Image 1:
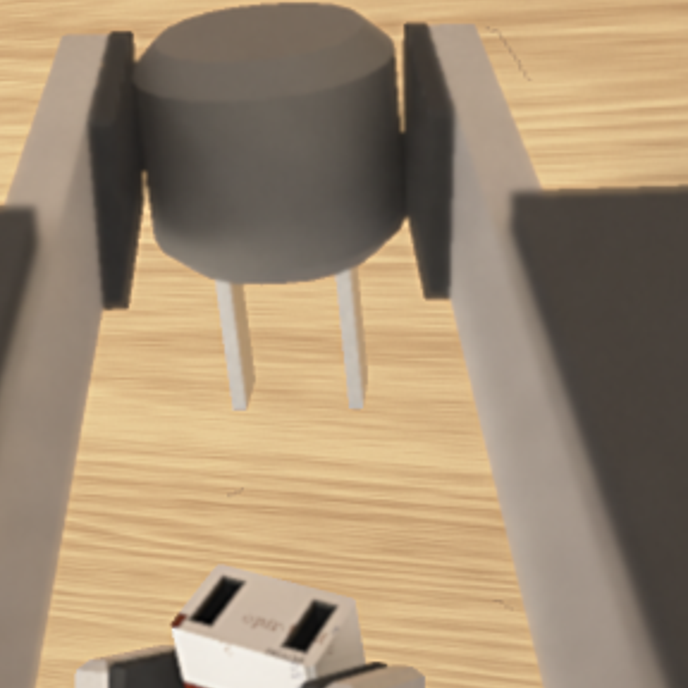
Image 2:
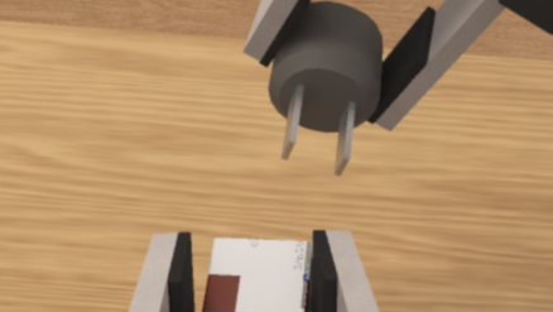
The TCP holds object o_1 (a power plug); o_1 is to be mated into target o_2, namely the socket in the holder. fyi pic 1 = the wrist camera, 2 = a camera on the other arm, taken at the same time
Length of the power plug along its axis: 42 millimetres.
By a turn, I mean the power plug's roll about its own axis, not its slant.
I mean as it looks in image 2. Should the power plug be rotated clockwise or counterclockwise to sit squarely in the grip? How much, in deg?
9.1° clockwise
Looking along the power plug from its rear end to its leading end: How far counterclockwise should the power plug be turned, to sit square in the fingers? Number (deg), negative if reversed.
9.1
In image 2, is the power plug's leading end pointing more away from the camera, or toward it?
Toward
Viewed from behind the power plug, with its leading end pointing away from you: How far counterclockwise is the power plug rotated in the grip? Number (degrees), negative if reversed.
-9.1
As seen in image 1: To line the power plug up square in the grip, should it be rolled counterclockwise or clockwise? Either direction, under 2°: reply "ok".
Counterclockwise
